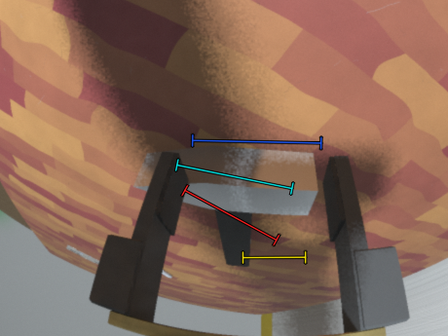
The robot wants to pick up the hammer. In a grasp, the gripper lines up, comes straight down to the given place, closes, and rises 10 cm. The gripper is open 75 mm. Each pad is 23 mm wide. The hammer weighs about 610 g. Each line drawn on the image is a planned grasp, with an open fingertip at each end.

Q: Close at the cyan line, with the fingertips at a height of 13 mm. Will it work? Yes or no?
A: No
